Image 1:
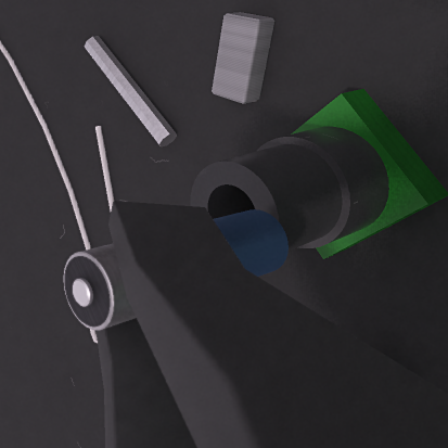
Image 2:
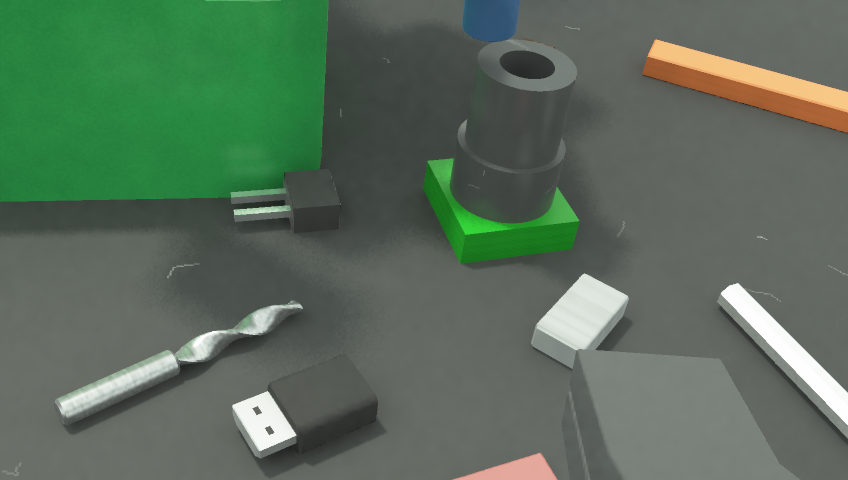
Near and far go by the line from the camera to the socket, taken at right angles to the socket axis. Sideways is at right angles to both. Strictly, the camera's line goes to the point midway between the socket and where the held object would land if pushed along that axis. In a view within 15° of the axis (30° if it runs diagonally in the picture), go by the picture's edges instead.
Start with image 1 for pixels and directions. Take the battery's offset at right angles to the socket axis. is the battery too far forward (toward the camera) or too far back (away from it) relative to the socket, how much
too far forward, 10 mm
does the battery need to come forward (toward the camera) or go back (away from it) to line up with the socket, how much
back, 10 mm
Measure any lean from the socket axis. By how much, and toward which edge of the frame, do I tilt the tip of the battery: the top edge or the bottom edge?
3° toward the top edge
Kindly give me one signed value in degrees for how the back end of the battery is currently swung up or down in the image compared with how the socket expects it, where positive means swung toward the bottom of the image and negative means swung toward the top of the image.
-3°
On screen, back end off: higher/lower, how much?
Higher, 3°
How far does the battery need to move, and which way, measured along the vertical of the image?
8 mm toward the top
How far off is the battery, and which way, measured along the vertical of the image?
8 mm toward the bottom
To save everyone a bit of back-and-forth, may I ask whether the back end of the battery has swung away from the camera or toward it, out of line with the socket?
Toward
